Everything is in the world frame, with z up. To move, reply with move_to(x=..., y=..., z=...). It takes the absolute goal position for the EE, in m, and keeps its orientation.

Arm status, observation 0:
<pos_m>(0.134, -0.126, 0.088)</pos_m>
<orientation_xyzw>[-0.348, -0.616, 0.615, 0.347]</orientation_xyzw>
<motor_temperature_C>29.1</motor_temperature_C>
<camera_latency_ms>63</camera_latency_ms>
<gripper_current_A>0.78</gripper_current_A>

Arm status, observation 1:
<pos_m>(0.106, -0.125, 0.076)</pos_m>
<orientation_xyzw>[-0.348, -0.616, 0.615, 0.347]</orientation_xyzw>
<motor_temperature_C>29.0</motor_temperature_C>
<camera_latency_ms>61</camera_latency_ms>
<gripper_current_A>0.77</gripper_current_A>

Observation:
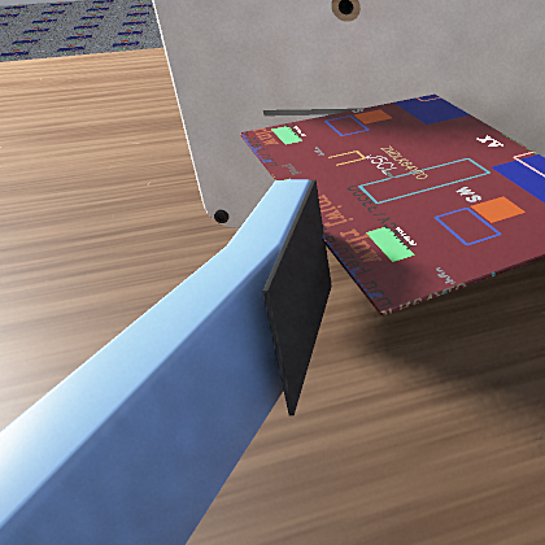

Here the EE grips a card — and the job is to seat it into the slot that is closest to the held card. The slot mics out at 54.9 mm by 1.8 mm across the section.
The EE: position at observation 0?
(0.134, -0.126, 0.088)
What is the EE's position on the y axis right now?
-0.125 m
